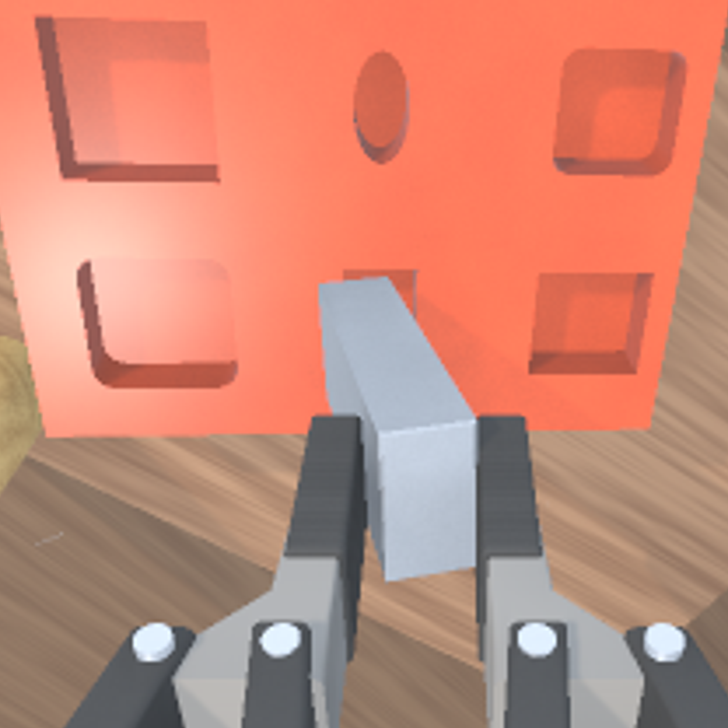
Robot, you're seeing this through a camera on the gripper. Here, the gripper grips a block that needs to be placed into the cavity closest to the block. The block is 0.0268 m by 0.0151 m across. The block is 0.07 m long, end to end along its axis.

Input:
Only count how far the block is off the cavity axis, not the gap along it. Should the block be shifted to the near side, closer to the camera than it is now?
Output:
No
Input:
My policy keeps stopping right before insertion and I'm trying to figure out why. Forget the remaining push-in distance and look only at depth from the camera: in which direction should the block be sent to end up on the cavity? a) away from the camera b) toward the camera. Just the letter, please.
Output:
a
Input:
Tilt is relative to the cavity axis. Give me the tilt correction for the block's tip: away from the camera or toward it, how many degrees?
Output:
Toward the camera, 6.0°
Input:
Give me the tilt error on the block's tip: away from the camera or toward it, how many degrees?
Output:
Away from the camera, 6.0°
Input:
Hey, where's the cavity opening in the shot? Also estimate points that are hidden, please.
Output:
(379, 325)
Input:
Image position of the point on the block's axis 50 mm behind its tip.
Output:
(403, 443)
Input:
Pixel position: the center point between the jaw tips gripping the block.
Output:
(419, 469)
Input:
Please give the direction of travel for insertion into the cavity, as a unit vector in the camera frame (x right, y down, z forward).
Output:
[-0.09, -0.51, 0.85]
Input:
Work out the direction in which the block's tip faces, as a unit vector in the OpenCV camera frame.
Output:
[-0.25, -0.41, 0.88]
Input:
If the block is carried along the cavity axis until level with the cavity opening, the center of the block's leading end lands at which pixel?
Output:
(356, 318)
